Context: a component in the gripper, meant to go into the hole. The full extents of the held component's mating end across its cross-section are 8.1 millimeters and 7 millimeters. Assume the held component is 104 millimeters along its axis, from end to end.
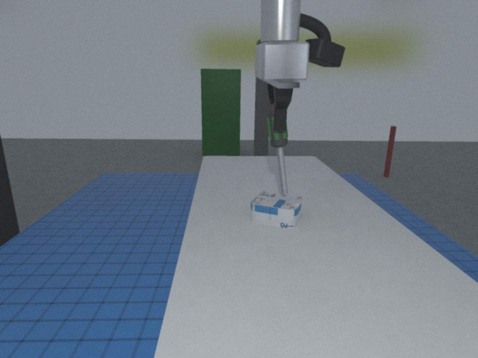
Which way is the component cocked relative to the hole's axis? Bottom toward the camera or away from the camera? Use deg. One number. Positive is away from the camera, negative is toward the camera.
-2
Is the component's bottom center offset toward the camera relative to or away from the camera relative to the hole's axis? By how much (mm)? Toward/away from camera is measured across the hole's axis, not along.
Unclear from this view: probably between 9.0 mm toward and 7.0 mm away. A closer look or another angle would help.
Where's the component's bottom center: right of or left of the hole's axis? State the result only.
left
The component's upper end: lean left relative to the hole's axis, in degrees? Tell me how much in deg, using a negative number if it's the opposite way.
9
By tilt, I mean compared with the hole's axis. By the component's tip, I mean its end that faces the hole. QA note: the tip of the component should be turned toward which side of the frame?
Left
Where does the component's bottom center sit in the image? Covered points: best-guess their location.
(284, 193)
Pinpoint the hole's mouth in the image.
(286, 199)
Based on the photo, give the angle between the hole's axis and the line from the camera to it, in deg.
70°
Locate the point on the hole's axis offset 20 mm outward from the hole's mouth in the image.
(287, 185)
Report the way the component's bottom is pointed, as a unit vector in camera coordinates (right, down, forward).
[0.14, 0.96, 0.23]
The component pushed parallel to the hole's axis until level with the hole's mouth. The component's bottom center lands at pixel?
(284, 199)
